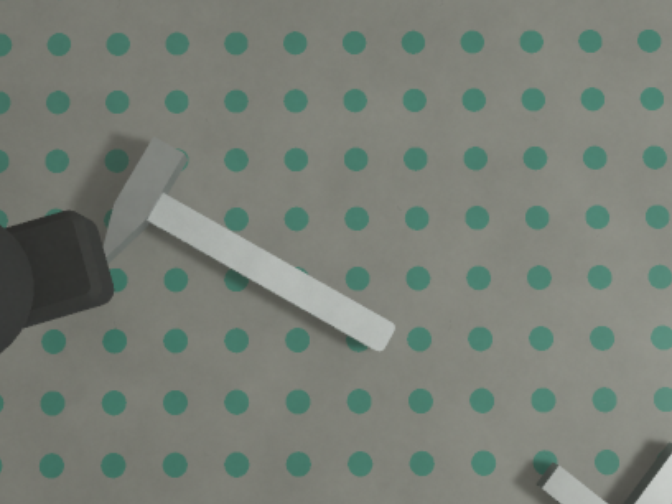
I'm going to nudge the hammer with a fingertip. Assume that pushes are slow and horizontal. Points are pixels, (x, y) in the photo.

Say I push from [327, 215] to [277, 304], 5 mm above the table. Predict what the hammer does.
It slides, and turns clockwise by about 20° (seen from above).
